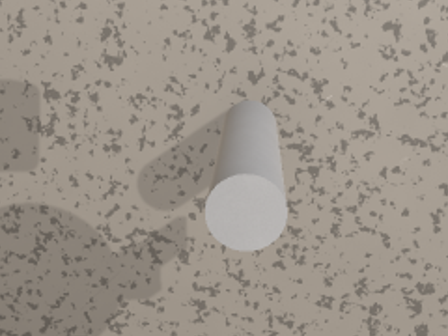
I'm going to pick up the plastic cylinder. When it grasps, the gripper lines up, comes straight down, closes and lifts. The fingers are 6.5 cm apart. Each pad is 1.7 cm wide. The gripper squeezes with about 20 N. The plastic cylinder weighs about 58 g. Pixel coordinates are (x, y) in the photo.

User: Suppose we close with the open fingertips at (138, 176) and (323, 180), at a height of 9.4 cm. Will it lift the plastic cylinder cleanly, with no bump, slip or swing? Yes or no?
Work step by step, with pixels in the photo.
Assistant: Way in: clear.
The fingers overlap it by 2.4 cm from their tips.
Width at the pads: 2.7 cm
Once gripped, the pads press on it head-on.
Weight: about 58 g
Center of mass: (248, 160), 0.5 cm horizontally from the middle of where it's gripped
The pads can hold that.
Answer: Yes
